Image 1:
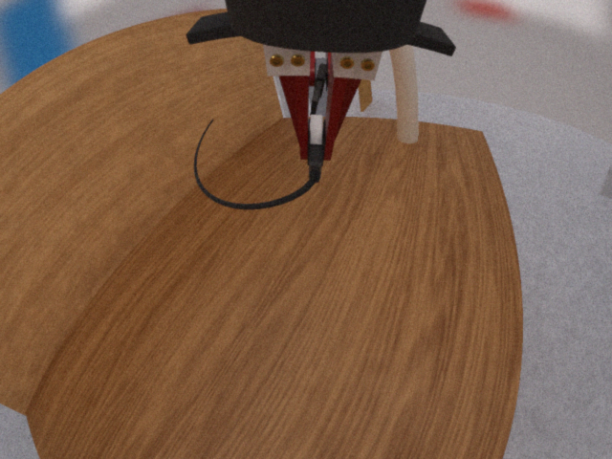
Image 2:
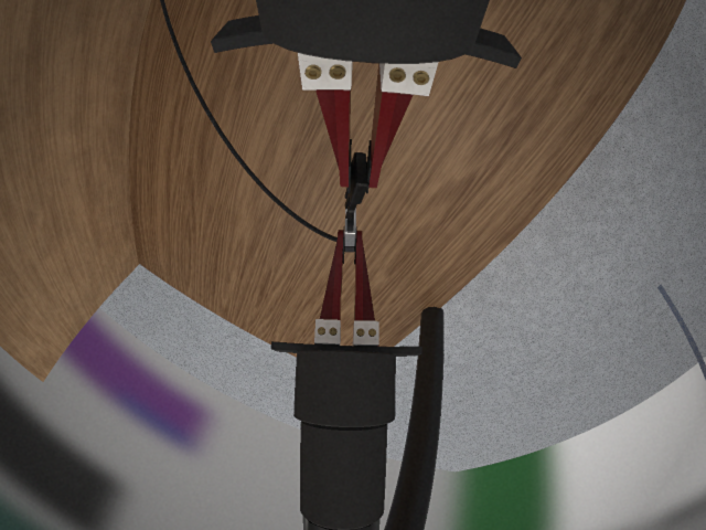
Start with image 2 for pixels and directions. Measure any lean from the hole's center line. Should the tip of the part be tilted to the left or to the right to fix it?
The tip should be tilted to the right.

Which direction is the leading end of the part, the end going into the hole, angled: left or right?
left

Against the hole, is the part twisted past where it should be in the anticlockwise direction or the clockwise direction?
anticlockwise

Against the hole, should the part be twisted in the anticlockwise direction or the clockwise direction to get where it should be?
clockwise

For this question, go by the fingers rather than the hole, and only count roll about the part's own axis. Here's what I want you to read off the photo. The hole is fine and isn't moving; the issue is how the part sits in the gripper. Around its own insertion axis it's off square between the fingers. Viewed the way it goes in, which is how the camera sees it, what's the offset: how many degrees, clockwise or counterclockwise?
4 degrees counterclockwise

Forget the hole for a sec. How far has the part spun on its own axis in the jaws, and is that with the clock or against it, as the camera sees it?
4 degrees against the clock

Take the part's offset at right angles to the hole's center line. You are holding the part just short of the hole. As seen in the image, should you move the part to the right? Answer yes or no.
Yes
